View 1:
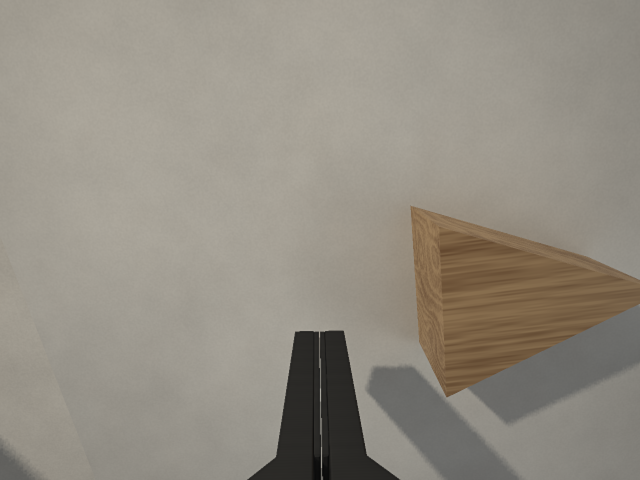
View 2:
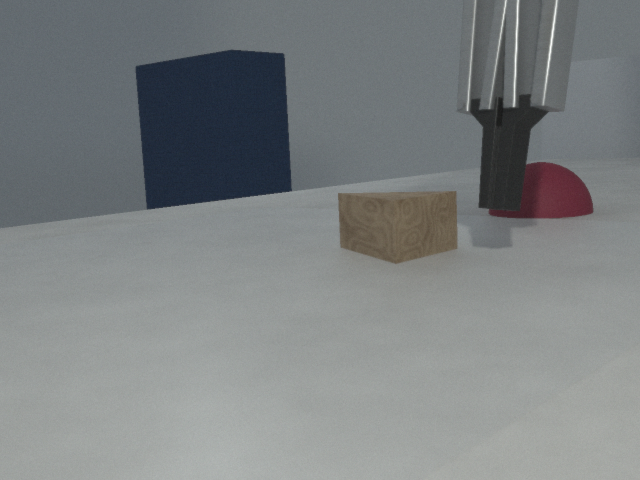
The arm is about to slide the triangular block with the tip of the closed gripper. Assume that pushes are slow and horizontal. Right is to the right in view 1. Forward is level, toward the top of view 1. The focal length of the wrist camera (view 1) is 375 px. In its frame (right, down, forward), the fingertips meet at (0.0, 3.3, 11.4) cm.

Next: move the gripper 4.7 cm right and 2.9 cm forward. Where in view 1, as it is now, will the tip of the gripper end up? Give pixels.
(483, 256)

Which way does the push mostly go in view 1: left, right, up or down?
right

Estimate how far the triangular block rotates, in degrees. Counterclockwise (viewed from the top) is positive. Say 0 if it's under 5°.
-22

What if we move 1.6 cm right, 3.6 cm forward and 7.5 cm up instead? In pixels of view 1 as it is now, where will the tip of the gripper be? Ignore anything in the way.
(510, 449)

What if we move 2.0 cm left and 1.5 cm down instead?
(261, 324)

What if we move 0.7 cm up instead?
(319, 361)

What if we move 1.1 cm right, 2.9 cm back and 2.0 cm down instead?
(348, 388)
